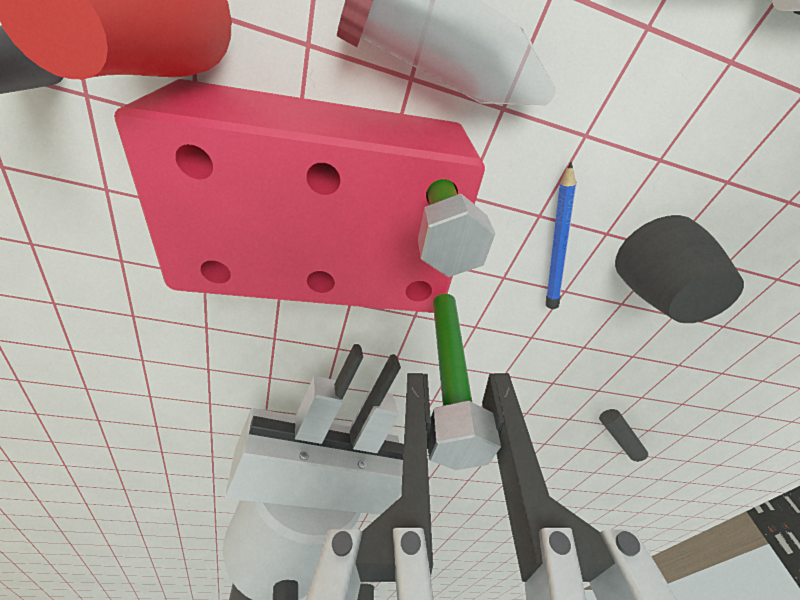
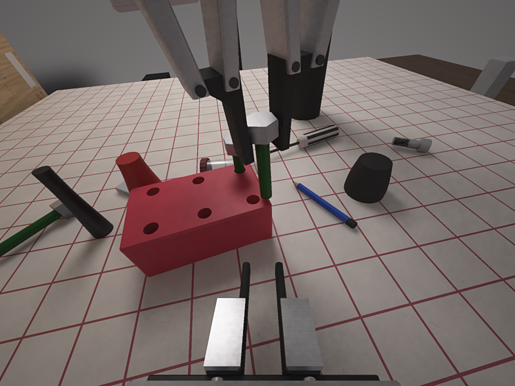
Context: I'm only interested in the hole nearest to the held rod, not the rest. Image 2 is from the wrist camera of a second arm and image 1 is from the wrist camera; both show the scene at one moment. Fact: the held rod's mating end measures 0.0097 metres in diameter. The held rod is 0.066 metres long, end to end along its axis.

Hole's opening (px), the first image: (418, 291)
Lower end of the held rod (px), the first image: (444, 302)
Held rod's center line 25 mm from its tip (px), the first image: (450, 347)
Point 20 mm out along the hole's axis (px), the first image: (423, 324)
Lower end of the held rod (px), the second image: (266, 195)
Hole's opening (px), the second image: (253, 199)
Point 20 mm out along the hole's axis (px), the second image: (251, 181)
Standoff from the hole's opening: 0.0029 m
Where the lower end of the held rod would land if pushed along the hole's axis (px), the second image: (266, 197)
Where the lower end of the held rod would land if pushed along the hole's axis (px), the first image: (443, 297)
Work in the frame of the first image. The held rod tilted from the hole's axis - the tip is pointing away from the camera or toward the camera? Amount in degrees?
1° toward
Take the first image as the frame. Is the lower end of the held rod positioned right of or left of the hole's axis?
Right
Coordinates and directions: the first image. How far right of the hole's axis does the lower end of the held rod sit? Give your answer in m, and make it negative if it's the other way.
0.0097
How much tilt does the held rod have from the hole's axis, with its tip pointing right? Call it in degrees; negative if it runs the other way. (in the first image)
3
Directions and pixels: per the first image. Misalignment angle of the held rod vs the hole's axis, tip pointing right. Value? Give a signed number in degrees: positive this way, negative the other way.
3
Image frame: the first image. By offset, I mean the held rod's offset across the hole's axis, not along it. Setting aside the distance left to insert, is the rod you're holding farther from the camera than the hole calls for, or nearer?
Farther
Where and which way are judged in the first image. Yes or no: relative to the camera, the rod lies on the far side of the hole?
Yes
